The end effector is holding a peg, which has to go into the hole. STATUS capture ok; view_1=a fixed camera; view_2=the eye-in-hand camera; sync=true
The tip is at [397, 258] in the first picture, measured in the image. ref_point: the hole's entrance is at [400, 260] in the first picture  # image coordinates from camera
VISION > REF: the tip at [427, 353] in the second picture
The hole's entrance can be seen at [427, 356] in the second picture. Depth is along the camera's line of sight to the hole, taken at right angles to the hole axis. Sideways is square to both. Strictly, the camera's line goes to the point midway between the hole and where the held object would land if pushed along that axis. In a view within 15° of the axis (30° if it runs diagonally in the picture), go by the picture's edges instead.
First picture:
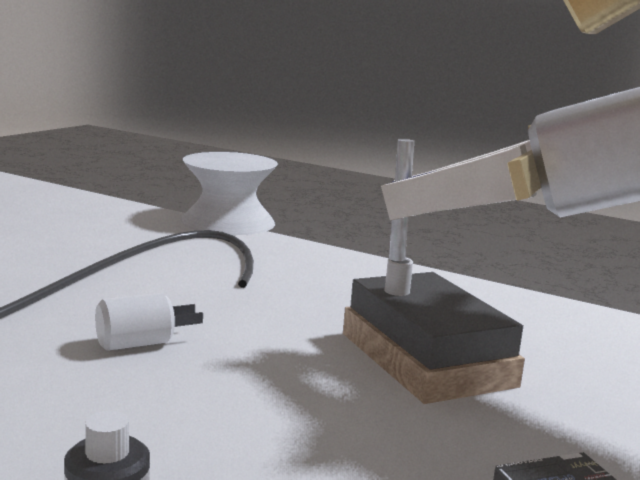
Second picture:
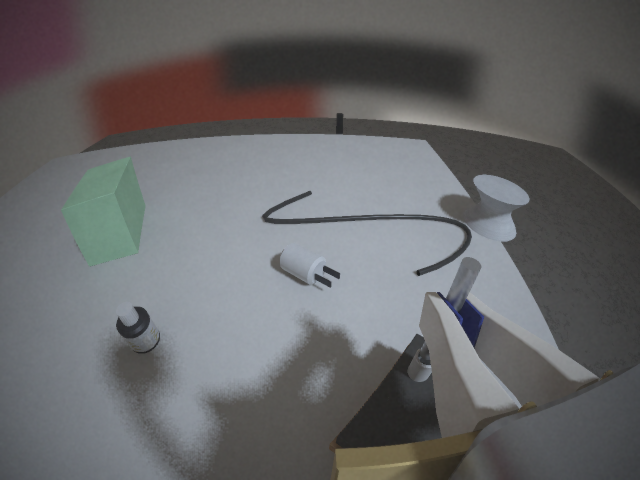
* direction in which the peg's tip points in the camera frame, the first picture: [-0.05, 0.97, 0.24]
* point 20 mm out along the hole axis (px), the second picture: [438, 336]
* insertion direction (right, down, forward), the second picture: [0.01, 0.80, 0.59]
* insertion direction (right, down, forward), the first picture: [-0.07, 0.96, 0.29]

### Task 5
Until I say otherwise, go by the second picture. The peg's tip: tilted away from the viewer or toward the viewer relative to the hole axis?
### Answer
toward

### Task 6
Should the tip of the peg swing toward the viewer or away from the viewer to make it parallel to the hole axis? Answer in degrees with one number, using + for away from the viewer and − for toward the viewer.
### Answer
3
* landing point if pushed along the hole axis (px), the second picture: [426, 353]
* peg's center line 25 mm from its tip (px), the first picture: [400, 214]
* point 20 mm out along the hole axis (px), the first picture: [404, 224]
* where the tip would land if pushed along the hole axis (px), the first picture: [397, 259]

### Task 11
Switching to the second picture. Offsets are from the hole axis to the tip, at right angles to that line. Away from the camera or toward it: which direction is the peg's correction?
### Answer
Toward the camera.

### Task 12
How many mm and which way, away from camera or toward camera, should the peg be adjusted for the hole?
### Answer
2 mm toward the camera.
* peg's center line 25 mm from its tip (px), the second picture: [442, 325]
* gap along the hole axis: 0 mm
